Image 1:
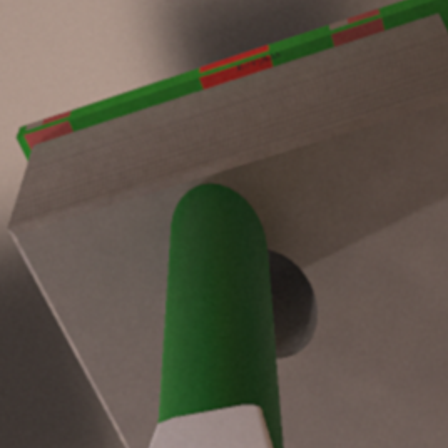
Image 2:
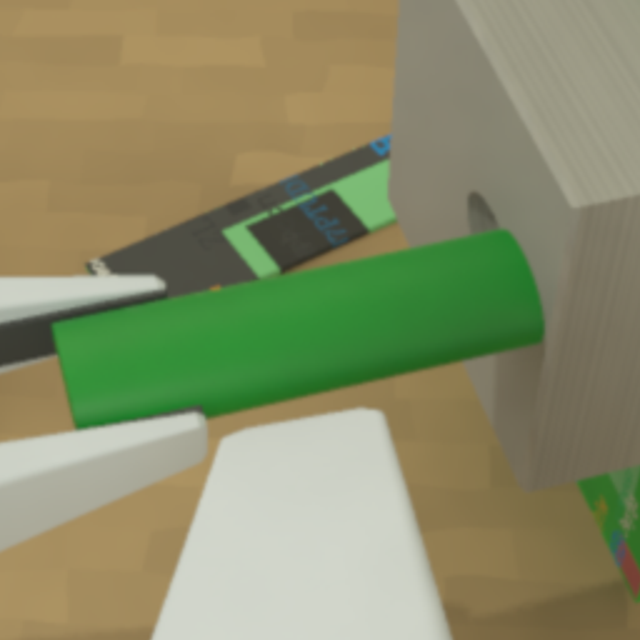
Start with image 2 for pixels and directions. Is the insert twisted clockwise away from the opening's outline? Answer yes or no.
Yes
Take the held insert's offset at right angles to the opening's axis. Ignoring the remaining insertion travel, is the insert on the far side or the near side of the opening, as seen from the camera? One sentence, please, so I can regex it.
It is on the near side.
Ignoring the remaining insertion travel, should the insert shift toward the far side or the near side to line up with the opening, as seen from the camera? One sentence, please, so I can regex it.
It should shift toward the far side.
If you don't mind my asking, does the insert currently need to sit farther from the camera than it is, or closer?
farther
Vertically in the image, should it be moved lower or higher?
Higher
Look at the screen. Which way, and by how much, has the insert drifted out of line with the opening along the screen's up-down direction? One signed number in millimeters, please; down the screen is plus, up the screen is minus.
+10 mm
